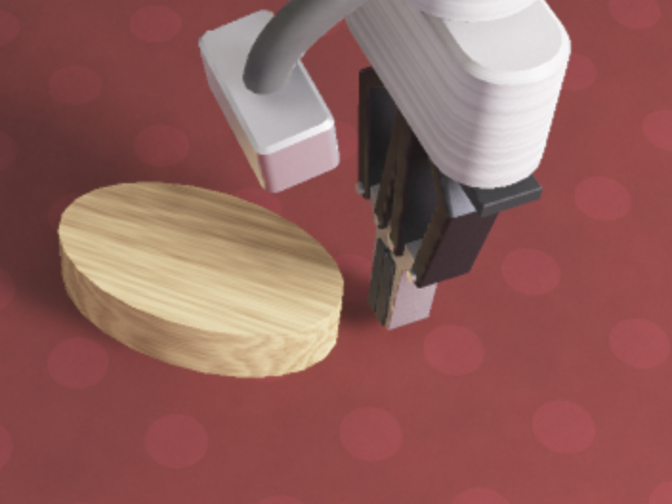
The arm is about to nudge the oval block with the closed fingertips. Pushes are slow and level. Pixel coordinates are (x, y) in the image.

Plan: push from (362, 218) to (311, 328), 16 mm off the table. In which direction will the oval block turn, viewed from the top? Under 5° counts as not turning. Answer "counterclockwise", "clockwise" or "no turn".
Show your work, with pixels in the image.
In the image, it goes mostly down.
The center of mass is at (198, 278).
The push's line passes right of the center of mass.
Pushing down, right of the center of mass, turns it clockwise.
Answer: clockwise
